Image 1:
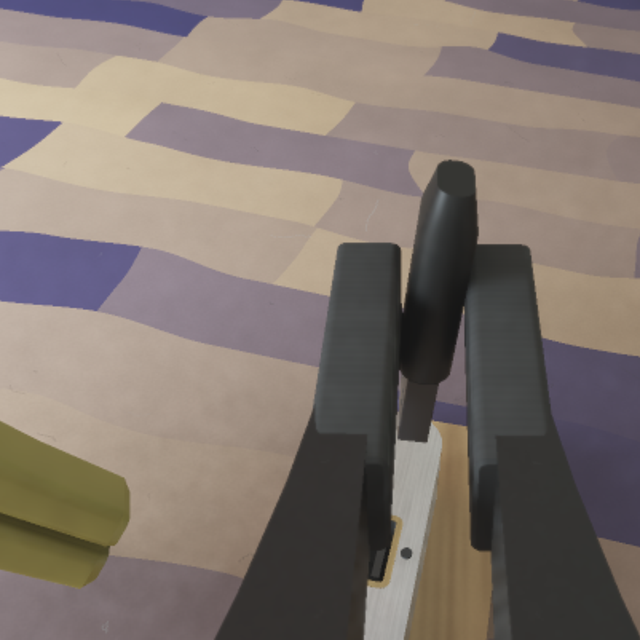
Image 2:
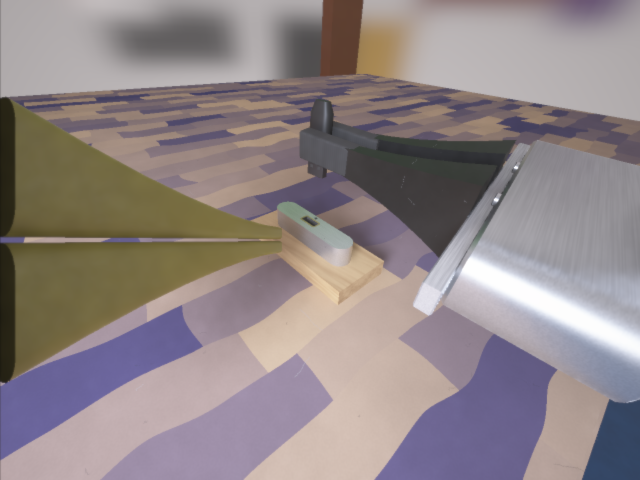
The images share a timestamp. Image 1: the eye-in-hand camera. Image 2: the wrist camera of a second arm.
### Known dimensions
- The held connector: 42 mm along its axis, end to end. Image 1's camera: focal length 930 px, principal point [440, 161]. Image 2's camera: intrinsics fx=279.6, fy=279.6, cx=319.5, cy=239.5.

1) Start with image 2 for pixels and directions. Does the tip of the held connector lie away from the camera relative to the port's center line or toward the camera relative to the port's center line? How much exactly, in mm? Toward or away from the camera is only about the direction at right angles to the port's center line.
Away, 3 mm
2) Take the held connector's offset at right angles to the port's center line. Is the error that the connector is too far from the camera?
Yes
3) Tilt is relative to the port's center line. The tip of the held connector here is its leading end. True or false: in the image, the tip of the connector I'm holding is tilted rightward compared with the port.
False
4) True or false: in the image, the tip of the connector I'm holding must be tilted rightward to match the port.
True
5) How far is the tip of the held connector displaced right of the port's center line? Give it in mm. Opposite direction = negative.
3
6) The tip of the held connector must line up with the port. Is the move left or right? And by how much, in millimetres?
Left, 3 mm
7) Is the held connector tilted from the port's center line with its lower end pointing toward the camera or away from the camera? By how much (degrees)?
Toward, 3 deg
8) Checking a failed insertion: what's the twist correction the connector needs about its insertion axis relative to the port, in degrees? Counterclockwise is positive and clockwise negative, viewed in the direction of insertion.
-9°
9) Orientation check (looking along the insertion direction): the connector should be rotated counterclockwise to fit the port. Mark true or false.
False
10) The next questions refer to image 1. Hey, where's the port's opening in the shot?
[375, 548]
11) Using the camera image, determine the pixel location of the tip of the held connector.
[413, 412]
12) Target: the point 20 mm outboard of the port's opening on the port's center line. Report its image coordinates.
[381, 464]
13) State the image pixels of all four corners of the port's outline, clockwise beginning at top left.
[369, 516], [397, 521], [382, 582], [353, 577]
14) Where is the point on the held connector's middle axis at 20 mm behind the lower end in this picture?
[432, 310]
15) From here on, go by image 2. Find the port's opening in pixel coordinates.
[310, 221]
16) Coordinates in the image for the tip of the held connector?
[316, 175]
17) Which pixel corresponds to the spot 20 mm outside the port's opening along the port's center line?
[310, 195]
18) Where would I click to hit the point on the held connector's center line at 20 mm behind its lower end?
[319, 142]
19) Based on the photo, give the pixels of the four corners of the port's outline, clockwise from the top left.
[301, 218], [306, 216], [318, 223], [313, 226]
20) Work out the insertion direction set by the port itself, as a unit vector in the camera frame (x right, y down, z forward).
[-0.04, 0.80, 0.60]
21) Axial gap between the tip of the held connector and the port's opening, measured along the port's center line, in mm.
33 mm
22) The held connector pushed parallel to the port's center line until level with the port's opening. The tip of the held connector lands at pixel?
[315, 219]
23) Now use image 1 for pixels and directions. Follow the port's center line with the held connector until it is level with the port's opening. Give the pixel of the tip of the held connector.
[400, 554]
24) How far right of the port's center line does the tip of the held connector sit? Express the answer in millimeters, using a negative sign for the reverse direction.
4
